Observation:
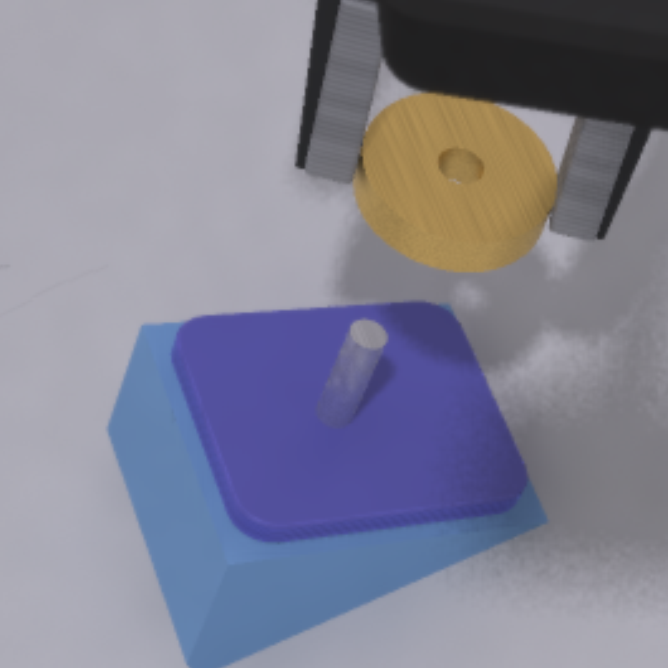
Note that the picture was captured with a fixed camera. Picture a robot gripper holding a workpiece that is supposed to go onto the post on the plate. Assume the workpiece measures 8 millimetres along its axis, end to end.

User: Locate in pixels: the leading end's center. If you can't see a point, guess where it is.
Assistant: (450, 196)
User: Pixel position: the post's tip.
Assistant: (368, 334)
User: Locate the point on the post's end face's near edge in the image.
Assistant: (363, 346)
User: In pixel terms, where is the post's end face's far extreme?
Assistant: (374, 321)
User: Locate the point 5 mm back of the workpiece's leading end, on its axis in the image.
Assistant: (457, 177)
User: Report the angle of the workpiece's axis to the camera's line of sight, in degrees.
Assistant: 43 degrees
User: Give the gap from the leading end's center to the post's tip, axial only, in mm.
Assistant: 37.2 mm
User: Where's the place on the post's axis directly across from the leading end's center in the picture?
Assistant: (432, 187)
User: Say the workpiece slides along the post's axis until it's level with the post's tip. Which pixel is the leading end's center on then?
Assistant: (385, 342)
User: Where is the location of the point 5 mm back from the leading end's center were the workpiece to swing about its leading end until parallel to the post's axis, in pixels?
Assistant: (459, 175)
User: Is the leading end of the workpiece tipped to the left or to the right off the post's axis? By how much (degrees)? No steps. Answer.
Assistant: Right, 3 degrees
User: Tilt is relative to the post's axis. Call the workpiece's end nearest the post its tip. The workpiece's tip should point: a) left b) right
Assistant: a
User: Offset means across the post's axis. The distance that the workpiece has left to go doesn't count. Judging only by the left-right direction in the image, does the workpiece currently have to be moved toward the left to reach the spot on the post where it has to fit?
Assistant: Yes
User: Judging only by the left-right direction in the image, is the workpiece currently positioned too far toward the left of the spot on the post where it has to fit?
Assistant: No
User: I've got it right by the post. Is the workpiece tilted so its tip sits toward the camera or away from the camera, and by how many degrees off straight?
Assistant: Tip away from the camera, 6°
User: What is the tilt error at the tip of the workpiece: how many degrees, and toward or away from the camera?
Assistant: 6° away from the camera
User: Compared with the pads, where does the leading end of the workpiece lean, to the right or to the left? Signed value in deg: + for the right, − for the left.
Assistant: -2
